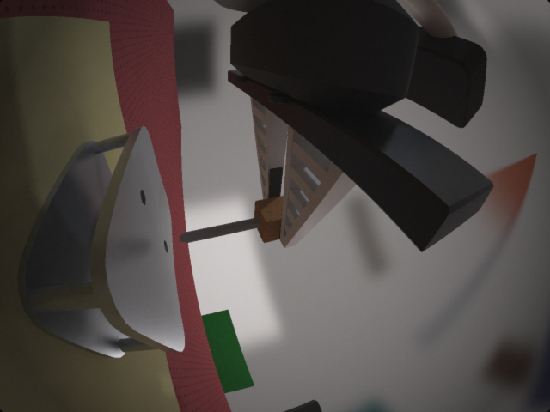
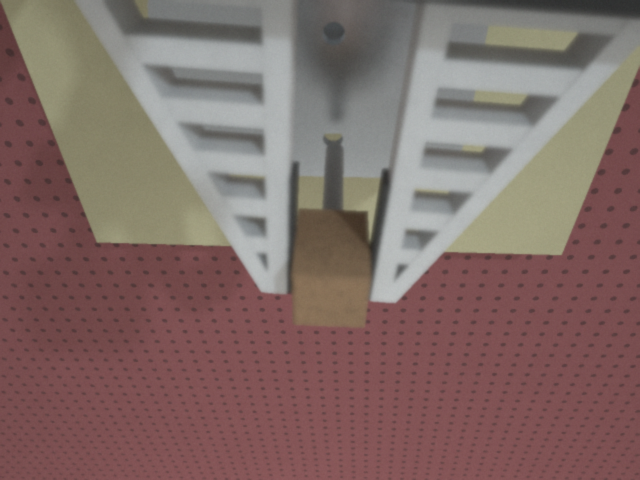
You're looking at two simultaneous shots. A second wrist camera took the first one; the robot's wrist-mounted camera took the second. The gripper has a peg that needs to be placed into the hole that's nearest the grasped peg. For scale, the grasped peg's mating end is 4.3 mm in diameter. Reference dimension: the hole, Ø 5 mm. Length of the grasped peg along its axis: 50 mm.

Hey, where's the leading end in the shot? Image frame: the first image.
x=179, y=238

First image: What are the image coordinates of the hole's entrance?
x=165, y=246

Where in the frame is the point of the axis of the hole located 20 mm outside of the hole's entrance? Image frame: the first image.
x=214, y=236

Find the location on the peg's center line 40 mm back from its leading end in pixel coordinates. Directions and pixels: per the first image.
x=276, y=218

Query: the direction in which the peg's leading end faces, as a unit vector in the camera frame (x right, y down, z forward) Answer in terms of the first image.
[-0.93, 0.18, -0.33]

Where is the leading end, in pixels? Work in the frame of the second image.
x=334, y=145

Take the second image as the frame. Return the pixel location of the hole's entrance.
x=332, y=138

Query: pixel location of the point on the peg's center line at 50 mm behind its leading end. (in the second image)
x=329, y=304

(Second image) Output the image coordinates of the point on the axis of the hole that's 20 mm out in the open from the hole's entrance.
x=329, y=183

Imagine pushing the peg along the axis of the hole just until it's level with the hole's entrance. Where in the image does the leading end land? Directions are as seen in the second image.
x=335, y=131

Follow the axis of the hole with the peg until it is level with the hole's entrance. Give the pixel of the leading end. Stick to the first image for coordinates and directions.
x=164, y=242

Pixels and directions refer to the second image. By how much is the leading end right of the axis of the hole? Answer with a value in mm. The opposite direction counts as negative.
1

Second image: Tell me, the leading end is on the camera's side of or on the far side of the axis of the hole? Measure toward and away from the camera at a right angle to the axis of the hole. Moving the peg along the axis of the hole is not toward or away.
camera's side

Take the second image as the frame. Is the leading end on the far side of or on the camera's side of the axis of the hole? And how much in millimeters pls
camera's side, 2 mm

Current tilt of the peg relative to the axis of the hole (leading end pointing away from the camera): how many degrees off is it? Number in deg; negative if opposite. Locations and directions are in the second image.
-1

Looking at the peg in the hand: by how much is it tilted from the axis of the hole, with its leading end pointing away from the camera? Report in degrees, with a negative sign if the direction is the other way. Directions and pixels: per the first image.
-1

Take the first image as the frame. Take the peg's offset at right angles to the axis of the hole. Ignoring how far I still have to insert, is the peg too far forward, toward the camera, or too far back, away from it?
It's too far forward.

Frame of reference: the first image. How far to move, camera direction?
1 mm away from the camera.
